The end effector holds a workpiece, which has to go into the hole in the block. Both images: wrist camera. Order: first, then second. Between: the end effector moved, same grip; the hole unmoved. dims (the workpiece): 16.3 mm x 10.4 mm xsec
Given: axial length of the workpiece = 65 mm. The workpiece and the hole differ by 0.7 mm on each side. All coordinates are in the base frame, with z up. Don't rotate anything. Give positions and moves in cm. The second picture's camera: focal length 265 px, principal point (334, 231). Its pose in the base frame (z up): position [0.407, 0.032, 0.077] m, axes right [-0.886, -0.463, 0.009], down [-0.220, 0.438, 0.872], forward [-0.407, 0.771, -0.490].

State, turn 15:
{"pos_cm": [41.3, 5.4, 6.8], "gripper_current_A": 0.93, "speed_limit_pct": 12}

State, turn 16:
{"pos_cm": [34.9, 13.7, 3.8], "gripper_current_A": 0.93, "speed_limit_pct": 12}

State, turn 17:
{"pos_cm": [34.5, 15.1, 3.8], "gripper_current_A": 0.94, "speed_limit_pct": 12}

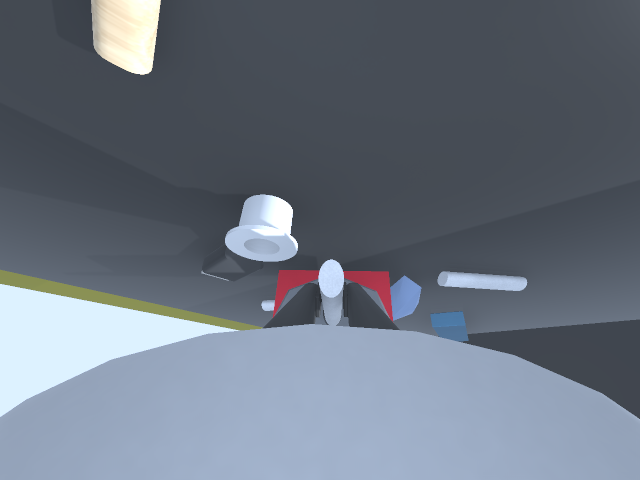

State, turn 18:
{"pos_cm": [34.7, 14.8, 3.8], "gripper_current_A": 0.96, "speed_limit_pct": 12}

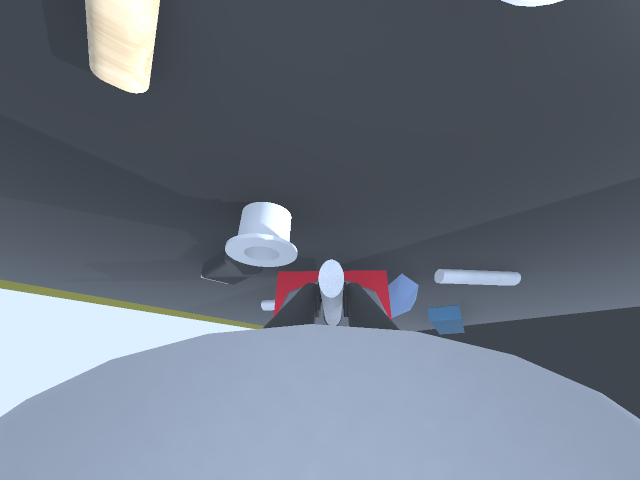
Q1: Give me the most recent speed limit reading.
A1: 12%
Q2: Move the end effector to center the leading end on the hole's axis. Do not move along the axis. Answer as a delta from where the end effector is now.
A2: [0.0, 0.0, 0.0]
